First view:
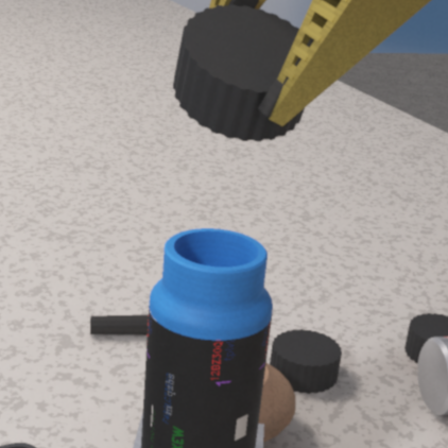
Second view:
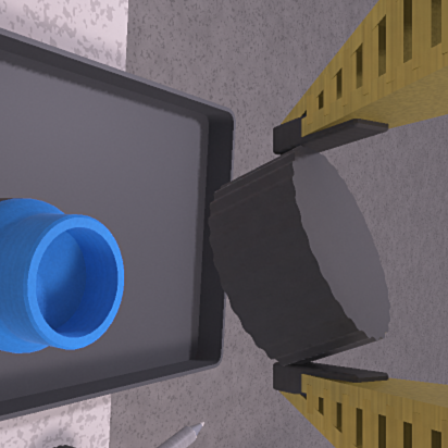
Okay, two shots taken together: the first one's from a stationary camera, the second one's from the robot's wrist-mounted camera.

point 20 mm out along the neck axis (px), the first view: (221, 189)
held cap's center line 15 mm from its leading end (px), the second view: (335, 244)
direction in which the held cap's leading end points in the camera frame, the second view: [-0.80, 0.33, 0.50]
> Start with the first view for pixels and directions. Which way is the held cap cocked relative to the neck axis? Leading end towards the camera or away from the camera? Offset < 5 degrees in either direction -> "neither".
away
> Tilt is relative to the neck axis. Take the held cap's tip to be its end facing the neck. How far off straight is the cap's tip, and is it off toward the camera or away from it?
24°, away from the camera
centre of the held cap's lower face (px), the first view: (239, 95)
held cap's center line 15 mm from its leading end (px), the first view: (250, 53)
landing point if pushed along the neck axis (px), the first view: (223, 256)
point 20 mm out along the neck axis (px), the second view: (142, 290)
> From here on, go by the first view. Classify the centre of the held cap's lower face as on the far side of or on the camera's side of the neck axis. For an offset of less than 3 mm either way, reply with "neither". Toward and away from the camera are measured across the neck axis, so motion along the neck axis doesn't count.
camera's side
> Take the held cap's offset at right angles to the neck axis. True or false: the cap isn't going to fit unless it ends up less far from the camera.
False
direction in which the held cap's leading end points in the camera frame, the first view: [-0.25, 0.63, 0.73]
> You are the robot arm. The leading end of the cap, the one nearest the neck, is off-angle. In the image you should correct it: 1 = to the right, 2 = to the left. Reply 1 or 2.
1
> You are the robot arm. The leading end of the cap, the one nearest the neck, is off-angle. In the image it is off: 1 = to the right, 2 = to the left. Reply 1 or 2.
2
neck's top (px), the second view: (79, 282)
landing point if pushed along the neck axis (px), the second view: (82, 257)
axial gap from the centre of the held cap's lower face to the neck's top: 51.0 mm
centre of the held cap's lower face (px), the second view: (265, 273)
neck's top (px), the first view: (216, 248)
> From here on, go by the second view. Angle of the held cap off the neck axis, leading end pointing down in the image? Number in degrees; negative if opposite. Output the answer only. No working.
25
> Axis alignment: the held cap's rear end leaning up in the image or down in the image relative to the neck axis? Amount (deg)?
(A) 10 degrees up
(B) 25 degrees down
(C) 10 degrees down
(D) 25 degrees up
D
